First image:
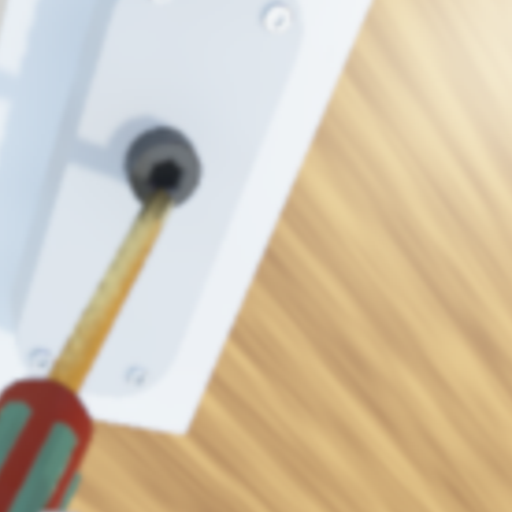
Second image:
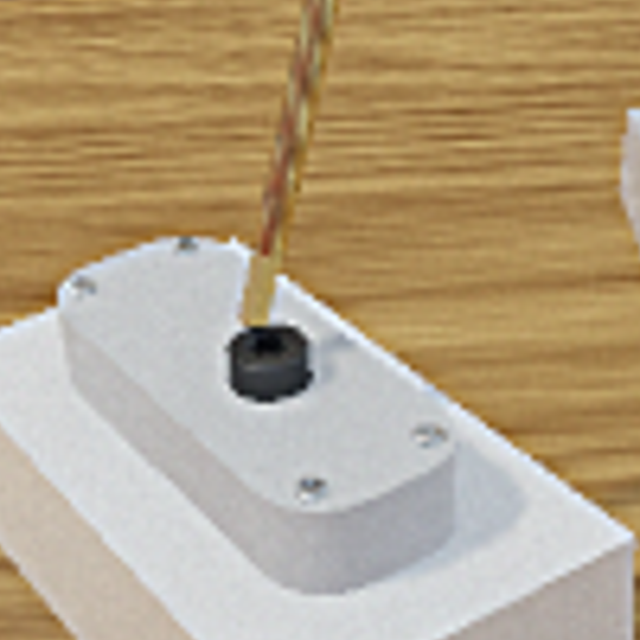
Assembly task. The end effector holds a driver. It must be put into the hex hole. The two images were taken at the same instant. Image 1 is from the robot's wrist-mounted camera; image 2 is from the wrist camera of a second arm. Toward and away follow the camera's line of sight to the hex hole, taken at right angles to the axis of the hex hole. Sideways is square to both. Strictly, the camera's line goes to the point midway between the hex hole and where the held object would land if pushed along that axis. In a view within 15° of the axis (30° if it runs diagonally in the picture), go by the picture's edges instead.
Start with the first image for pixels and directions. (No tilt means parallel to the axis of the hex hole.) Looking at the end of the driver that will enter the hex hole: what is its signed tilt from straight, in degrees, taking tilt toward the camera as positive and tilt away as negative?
-12°
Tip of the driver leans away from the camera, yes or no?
Yes
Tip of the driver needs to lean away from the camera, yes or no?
No
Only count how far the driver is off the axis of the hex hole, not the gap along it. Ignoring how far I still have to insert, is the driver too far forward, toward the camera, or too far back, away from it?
It's too far back.
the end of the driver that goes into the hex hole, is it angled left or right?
right
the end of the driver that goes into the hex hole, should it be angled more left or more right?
left
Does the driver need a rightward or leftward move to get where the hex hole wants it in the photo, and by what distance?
Rightward, 2 mm
